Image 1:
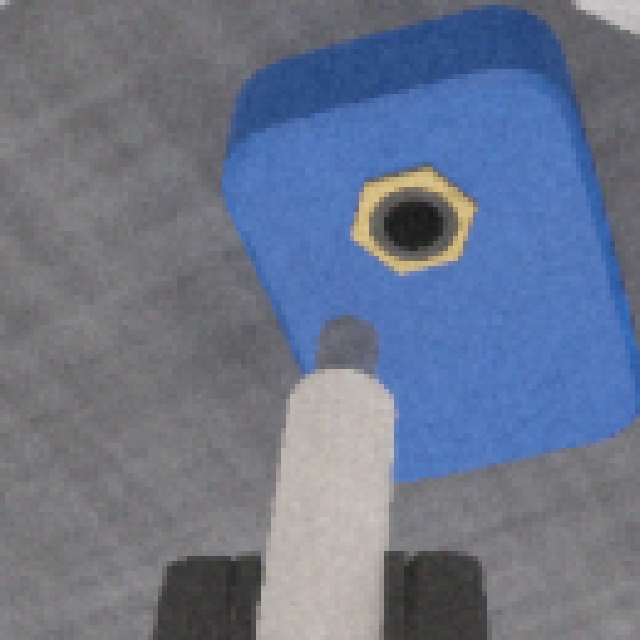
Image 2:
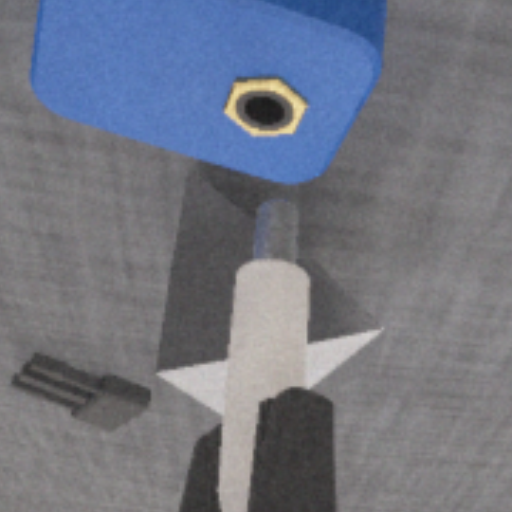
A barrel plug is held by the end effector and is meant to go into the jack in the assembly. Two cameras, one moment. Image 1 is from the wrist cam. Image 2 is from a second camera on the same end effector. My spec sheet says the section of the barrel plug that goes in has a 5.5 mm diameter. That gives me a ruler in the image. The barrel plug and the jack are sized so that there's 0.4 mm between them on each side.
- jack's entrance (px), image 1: (414, 225)
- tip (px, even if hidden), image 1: (349, 335)
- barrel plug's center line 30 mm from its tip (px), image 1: (325, 571)
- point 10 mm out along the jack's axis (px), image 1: (415, 283)
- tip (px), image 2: (278, 208)
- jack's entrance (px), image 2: (264, 110)
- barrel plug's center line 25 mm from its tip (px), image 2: (265, 383)
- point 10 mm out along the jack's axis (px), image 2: (254, 162)
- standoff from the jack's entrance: 20 mm
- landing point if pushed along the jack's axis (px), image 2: (297, 95)
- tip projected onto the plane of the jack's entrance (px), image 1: (353, 210)
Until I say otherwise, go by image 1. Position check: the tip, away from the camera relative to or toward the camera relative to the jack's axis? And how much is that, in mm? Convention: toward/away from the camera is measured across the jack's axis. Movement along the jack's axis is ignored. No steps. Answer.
toward, 2 mm
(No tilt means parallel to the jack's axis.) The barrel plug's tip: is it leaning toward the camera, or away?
away
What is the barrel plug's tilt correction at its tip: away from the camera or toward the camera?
The tip needs 2° toward the camera.
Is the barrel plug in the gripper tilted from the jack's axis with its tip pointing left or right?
right
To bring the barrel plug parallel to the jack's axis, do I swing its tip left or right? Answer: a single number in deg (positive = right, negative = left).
-2
